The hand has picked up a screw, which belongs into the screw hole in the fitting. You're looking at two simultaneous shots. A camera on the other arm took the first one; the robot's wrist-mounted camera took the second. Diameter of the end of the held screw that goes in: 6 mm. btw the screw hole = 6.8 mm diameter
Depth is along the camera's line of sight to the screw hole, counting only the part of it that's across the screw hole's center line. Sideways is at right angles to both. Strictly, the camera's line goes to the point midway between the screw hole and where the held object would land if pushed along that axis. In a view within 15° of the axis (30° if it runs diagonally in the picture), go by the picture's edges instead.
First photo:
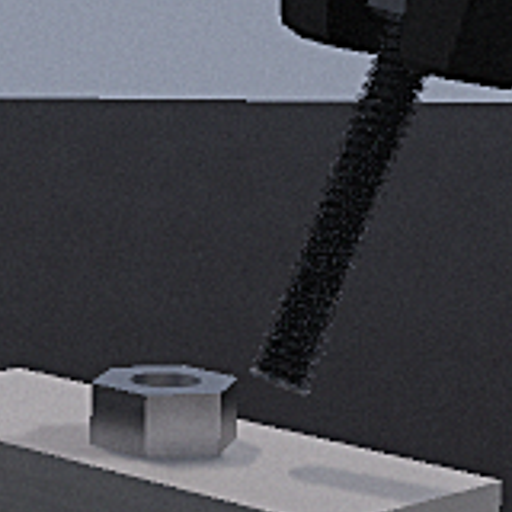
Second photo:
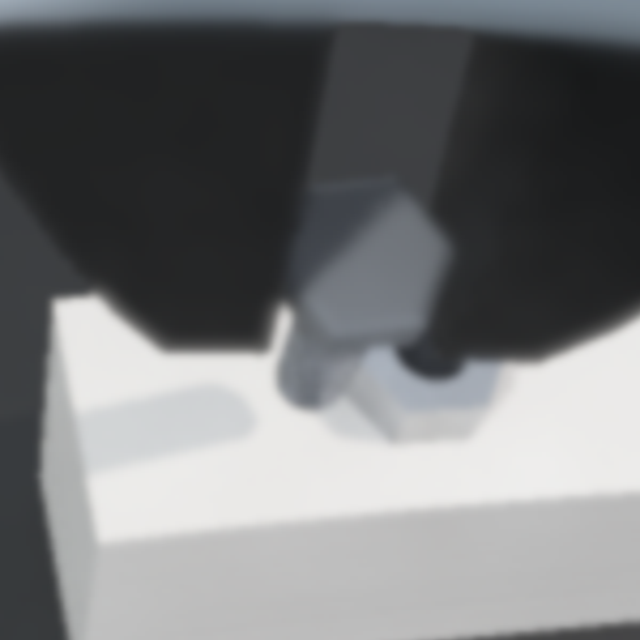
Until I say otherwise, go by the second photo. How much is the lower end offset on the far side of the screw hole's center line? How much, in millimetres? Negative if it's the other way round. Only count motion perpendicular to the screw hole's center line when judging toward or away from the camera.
-8
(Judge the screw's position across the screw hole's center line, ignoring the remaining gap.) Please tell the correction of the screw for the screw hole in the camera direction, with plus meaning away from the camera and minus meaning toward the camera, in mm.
+8 mm
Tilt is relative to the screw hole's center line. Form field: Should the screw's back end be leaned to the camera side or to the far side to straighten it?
The back end should be leaned 21° to the far side.
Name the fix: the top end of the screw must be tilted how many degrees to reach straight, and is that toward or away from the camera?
21 degrees away from the camera
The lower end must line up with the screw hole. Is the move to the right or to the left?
right
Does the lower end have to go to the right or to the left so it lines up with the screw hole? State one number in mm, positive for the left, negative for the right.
-8
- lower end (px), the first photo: (277,384)
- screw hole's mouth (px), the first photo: (165,380)
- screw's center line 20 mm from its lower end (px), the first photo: (357,179)
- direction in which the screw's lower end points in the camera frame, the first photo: [-0.37, 0.92, -0.12]
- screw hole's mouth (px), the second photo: (431,348)
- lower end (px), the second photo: (309,378)
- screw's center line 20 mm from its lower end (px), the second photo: (332,327)
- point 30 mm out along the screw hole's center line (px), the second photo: (532,130)
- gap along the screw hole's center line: 1 mm
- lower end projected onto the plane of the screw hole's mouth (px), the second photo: (307,385)
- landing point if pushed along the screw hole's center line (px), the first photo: (277,396)
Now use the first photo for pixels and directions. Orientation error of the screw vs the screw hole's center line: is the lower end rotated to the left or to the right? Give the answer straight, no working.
left
